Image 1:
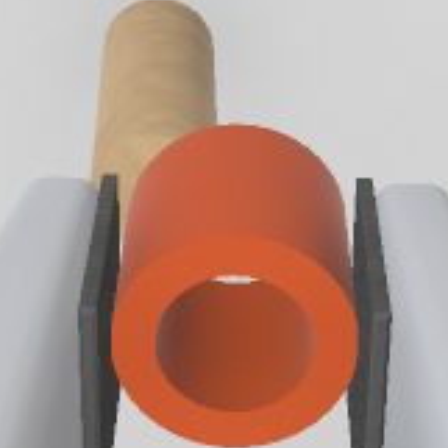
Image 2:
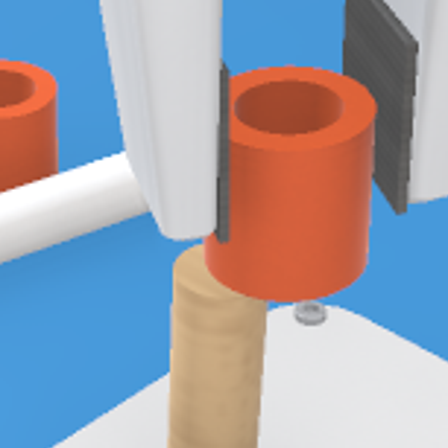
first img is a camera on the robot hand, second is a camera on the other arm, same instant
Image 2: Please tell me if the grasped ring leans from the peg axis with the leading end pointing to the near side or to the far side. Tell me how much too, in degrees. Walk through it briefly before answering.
If it were straight, the grasped ring would be seen about 55° from end-on
It's seen about 55° from end-on
Its back end leans 55 - 55 = 0°
Answer: 0°
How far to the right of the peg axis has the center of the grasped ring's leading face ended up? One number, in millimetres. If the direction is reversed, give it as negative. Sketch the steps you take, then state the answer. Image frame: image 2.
Leading end at x=285, y=257, peg at x=221, y=269
Gap along the axis ≈ 1.7 mm
Pushed straight on, it lands at x=284, y=270
Its miss has a component of 62.5 px right
Scale that way ≈ 9.44 px/mm
Offset = 62.5 / 9.44 = 6.6 mm
Answer: 6.6
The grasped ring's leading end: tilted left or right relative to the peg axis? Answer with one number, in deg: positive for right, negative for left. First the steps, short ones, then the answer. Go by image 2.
Leading end at x=285, y=257
10 mm back along its center line: x=287, y=178
If it were straight, that would be at x=291, y=178
The difference has a component of 4.4 px left
At about 9.84 px/mm, that's 4.4 / 9.84 = 0.4 mm
Its back end leans asin(0.4 / 10) = 2° that way, so its leading end points right
Answer: 2
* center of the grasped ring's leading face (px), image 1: x=236, y=222
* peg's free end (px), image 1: x=154, y=193
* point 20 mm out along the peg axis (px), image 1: x=151, y=330
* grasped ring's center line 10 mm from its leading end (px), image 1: x=235, y=284
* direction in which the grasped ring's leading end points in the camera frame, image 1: [0.02, -0.46, 0.89]
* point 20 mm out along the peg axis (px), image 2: x=229, y=109
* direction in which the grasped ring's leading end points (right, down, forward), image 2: [0.09, 0.81, 0.59]
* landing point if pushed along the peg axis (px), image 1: x=235, y=211
